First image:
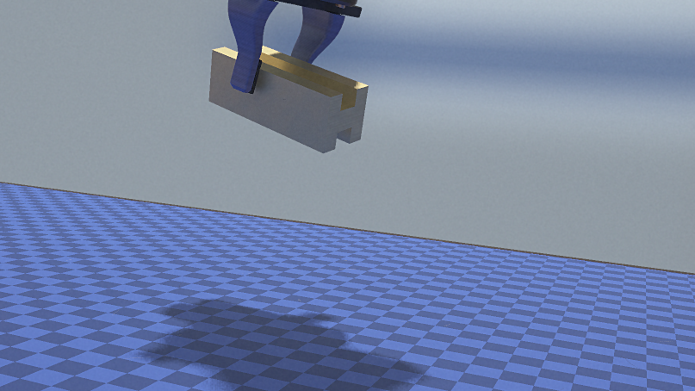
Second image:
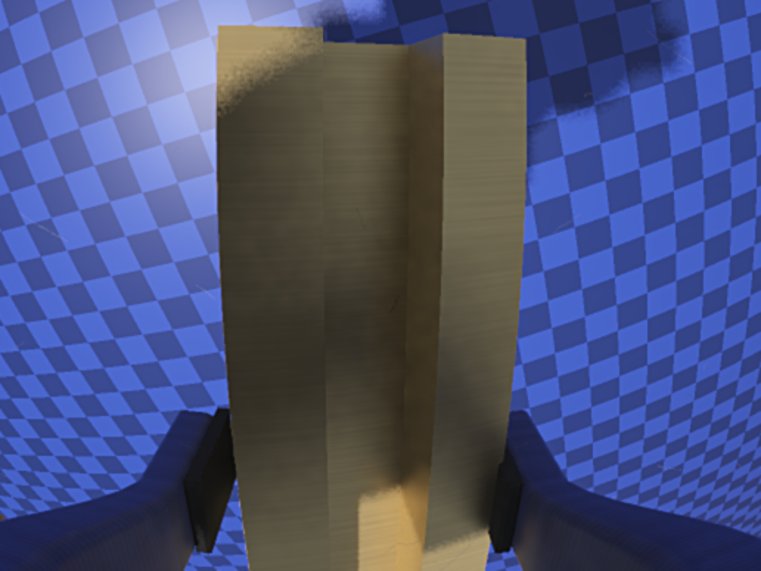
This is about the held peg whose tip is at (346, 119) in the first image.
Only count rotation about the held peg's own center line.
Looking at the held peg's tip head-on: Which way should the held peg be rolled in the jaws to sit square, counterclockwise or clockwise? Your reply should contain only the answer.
clockwise
